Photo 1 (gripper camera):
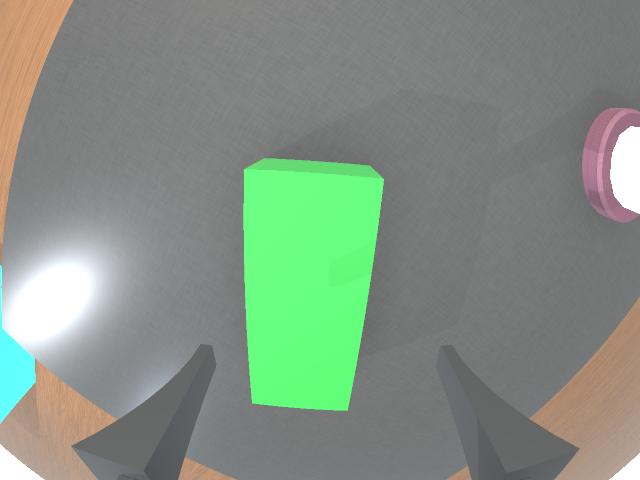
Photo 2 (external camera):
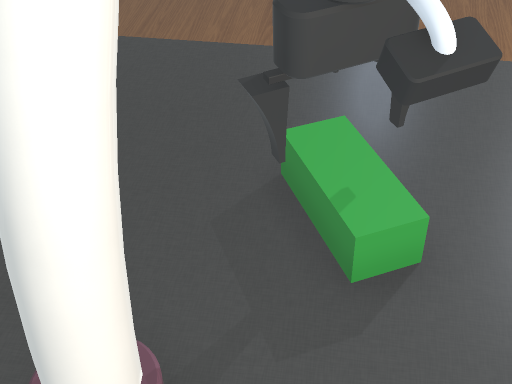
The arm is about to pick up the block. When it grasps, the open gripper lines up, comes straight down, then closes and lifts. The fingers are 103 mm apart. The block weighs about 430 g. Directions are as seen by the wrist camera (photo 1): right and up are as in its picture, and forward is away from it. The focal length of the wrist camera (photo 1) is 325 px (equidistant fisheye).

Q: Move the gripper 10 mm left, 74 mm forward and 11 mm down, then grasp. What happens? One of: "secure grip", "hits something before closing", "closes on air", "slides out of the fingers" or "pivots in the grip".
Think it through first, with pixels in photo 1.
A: Open fingertips: (234, 333) and (385, 334)
Their height above the table: 18 mm
Way in: clear.
The fingers overlap it by 32 mm from their tips.
Width at the pads: 63 mm
Once gripped, the pads press on it head-on.
Weight: about 430 g
Center of mass: (307, 293), 37 mm horizontally from the middle of where it's gripped
The pads can hold that.
Answer: secure grip

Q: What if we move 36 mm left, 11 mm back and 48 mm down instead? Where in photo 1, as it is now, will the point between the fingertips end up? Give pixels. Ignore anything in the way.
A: (248, 455)

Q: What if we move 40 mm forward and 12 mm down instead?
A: (324, 353)

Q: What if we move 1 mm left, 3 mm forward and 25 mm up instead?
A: (322, 303)

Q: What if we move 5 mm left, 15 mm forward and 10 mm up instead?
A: (315, 329)

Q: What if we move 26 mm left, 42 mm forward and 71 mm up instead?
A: (278, 207)

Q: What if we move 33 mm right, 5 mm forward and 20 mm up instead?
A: (398, 312)

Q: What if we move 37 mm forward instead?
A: (324, 336)
